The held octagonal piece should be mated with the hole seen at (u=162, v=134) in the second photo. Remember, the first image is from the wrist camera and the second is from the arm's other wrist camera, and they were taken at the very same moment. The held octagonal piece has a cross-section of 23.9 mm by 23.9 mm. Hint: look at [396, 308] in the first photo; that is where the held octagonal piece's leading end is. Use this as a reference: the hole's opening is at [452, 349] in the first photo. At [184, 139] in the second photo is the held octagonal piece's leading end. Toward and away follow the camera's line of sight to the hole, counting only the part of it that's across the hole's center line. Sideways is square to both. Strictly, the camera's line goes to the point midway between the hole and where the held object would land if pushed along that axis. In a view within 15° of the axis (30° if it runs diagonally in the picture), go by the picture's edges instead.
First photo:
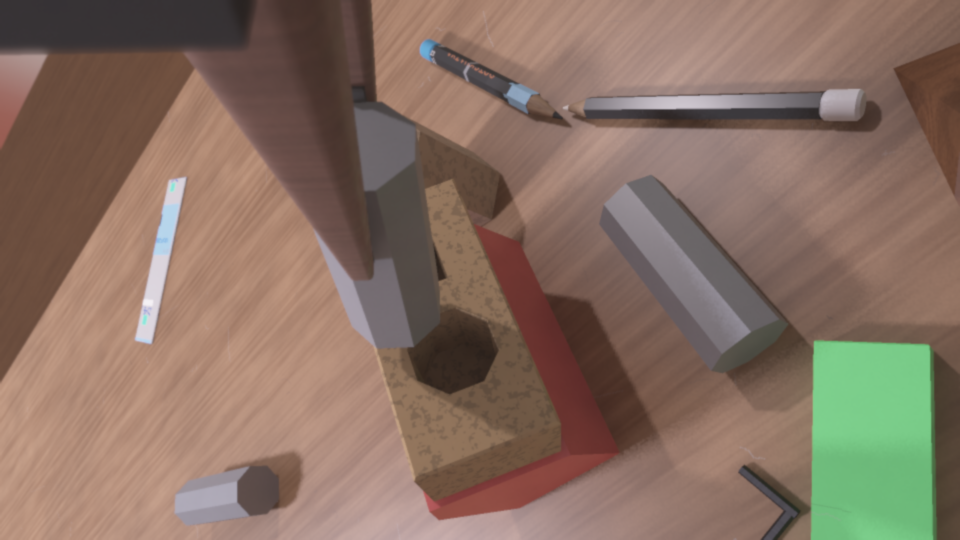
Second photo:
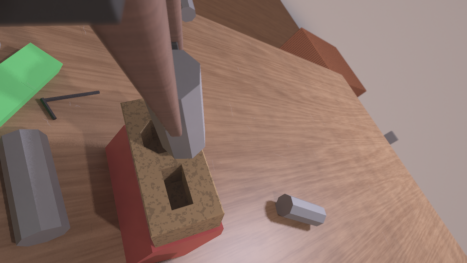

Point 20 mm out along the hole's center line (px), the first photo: [441, 319]
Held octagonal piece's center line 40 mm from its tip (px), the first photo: [372, 217]
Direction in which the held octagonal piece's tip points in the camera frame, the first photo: [0.02, 0.55, 0.83]
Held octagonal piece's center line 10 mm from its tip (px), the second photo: [182, 131]
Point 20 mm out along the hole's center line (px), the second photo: [159, 117]
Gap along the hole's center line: 11 mm
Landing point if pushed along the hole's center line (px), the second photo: [184, 147]
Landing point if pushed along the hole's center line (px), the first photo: [405, 325]
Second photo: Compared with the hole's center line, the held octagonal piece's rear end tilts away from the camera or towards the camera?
Towards
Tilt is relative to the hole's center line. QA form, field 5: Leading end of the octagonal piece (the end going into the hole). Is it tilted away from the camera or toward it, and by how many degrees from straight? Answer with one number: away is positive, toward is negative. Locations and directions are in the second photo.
4°
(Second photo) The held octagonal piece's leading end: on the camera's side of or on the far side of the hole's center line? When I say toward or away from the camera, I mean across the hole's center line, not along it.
Camera's side
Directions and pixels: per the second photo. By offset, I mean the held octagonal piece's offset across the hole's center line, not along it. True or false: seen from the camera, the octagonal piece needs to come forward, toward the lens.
False
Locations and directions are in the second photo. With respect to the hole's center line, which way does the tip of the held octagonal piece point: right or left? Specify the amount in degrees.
Right, 5°
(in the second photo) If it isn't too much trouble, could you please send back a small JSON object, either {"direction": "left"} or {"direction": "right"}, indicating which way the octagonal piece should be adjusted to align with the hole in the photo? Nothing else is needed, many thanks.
{"direction": "left"}
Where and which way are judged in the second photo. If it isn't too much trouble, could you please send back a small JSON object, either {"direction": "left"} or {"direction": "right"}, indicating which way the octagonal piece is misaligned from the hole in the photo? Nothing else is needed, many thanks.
{"direction": "right"}
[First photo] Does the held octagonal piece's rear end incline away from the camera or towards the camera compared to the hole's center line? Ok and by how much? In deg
Away, 2°
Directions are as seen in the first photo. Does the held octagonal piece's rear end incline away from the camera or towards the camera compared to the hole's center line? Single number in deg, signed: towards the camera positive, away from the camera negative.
-2
